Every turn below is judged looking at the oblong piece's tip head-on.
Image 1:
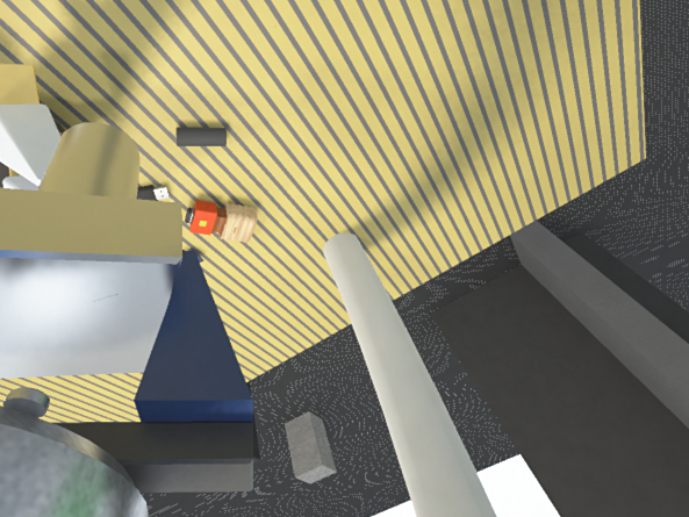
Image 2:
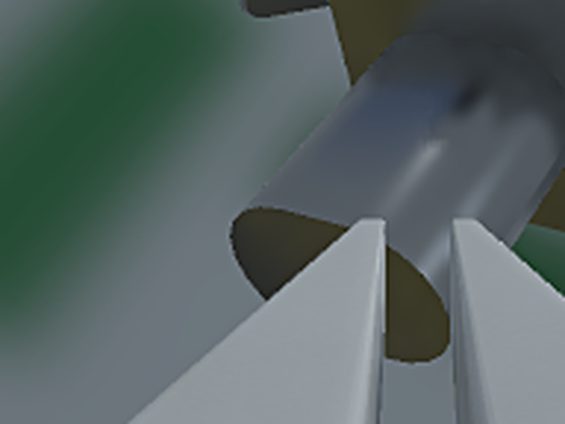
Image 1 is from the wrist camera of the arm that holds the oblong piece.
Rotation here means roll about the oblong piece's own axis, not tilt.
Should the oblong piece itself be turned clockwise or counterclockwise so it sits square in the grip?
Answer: clockwise
